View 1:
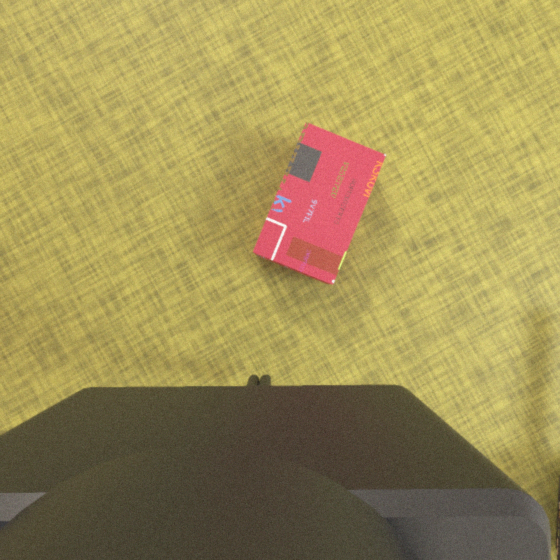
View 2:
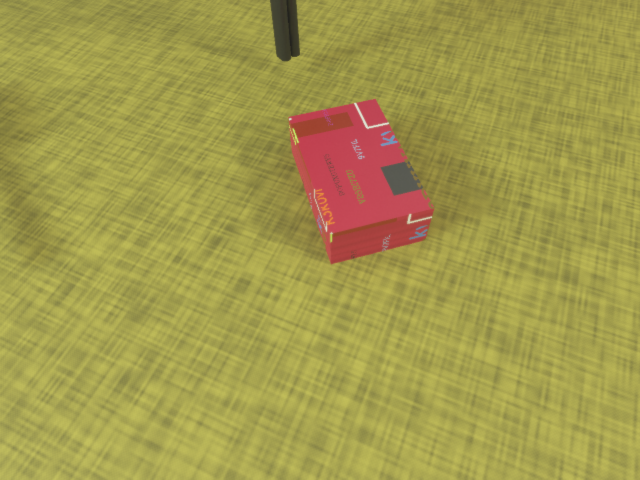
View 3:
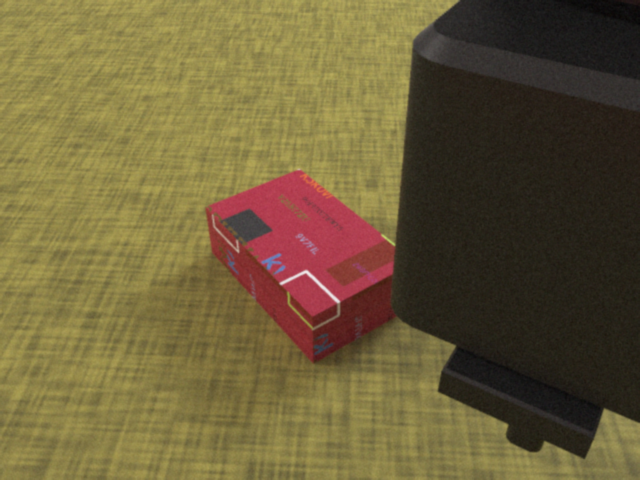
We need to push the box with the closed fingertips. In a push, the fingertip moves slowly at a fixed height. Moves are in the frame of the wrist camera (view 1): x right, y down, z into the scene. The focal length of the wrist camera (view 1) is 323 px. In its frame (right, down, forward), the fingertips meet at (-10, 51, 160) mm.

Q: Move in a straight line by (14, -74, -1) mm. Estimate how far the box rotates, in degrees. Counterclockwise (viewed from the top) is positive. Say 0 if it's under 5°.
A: -9
